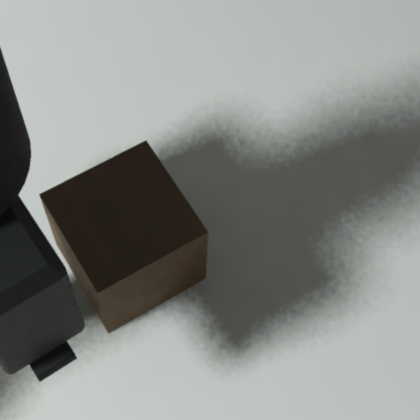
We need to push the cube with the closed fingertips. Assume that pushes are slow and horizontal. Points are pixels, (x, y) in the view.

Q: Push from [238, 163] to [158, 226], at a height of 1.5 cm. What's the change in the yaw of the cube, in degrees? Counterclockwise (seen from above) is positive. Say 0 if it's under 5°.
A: 0
